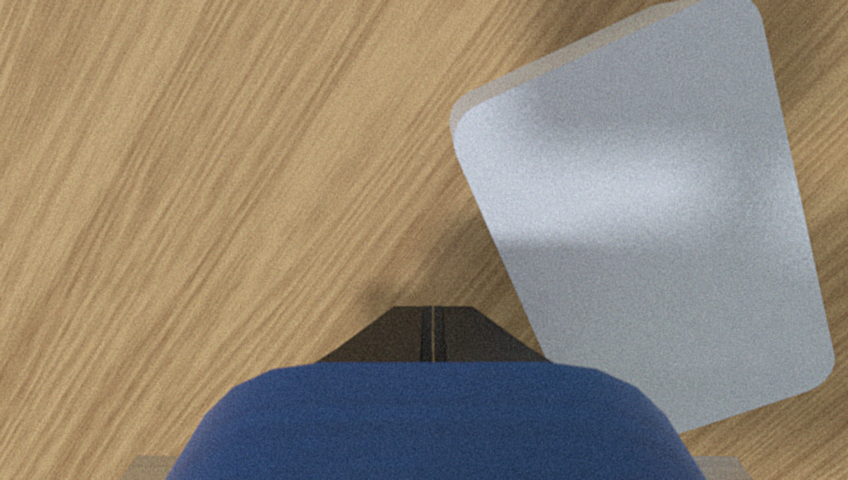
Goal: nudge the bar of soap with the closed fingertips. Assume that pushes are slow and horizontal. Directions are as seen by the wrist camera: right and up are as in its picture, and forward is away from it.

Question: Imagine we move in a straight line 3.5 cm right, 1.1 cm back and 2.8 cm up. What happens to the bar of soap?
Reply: It slides, and turns clockwise by about 30° (seen from above).

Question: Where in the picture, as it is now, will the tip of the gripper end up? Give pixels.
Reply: (597, 209)

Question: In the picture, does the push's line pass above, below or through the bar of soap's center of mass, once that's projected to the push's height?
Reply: Above it
